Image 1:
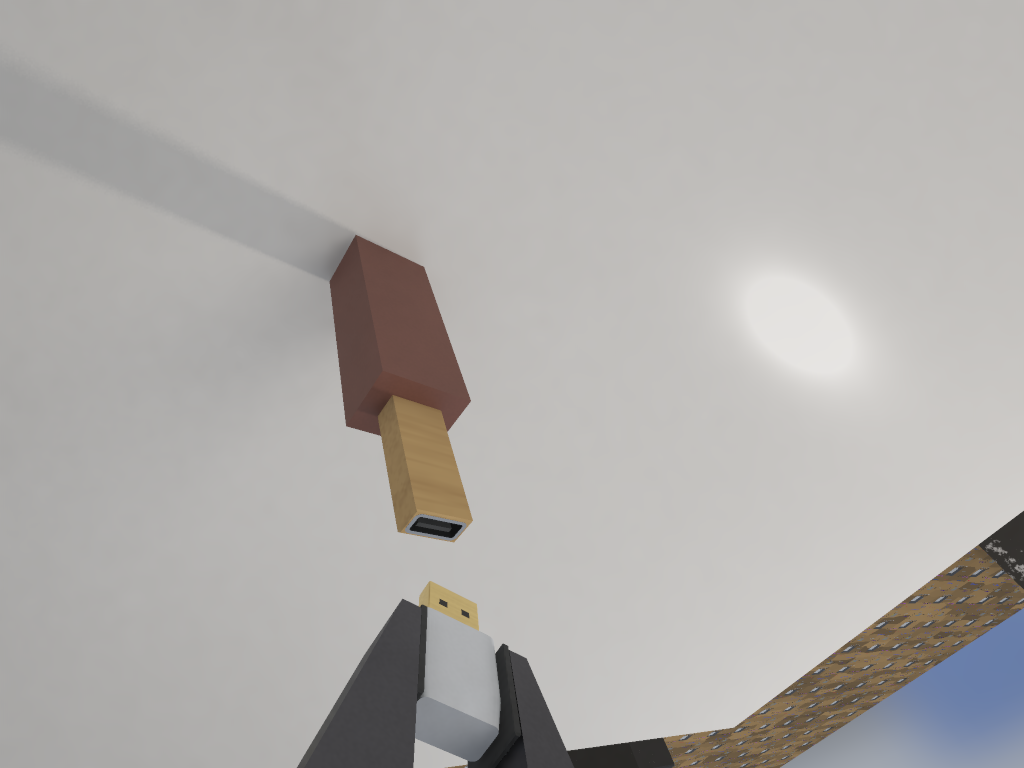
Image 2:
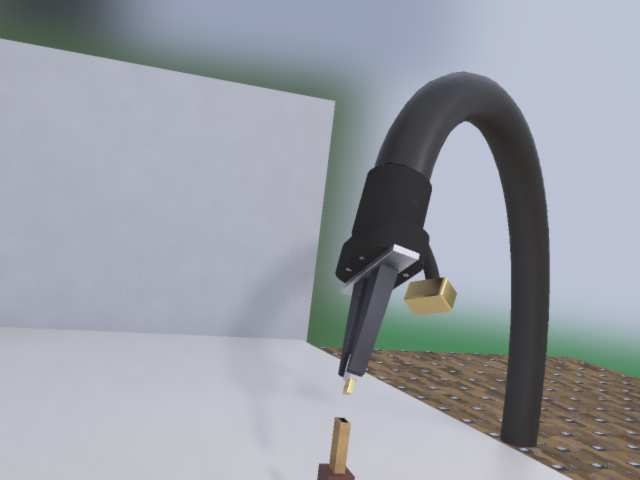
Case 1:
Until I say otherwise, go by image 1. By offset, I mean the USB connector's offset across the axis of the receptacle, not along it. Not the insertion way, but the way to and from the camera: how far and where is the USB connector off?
3.1 mm too close to the camera

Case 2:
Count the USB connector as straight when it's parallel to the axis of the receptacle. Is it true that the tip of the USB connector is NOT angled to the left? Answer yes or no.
yes

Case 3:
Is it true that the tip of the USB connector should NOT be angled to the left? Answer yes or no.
no

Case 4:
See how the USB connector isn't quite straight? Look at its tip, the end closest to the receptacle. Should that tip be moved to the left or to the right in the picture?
Left

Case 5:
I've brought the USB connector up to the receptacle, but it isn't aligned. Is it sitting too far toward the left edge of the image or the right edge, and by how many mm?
The left edge, 1.0 mm

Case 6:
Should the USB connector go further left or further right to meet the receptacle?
right

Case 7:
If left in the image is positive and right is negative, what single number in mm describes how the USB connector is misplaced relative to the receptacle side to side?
+1.0 mm

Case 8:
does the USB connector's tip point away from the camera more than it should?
yes
